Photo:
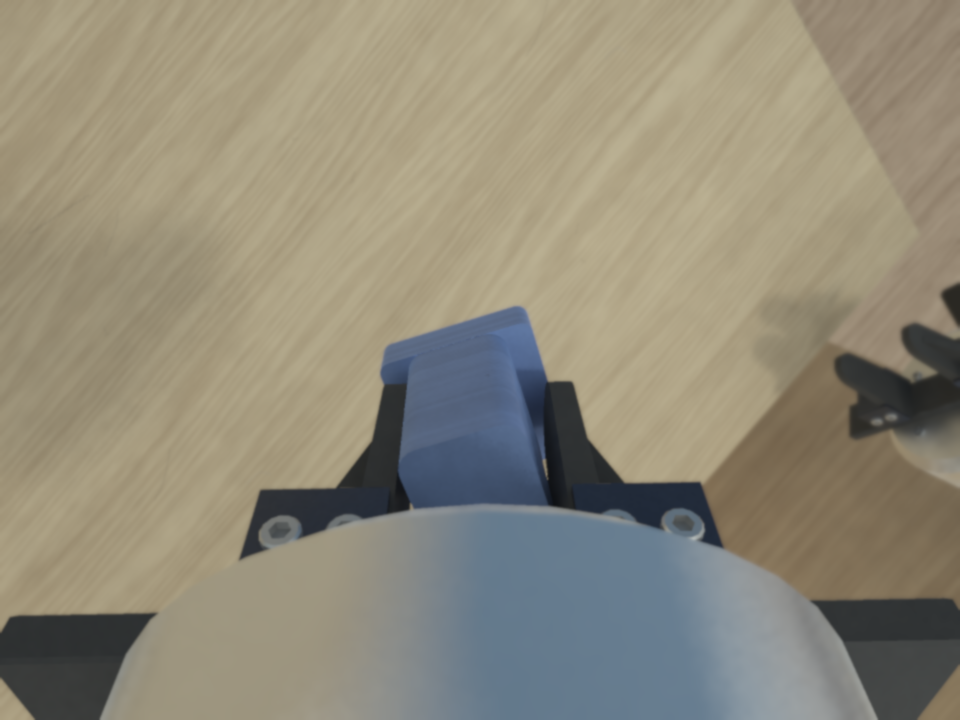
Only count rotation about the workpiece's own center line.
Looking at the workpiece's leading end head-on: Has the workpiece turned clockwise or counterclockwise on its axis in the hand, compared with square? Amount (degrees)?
16.5° clockwise

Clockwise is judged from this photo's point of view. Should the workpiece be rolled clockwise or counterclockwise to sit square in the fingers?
clockwise

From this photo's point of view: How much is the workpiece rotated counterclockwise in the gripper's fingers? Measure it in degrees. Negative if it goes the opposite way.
16.5
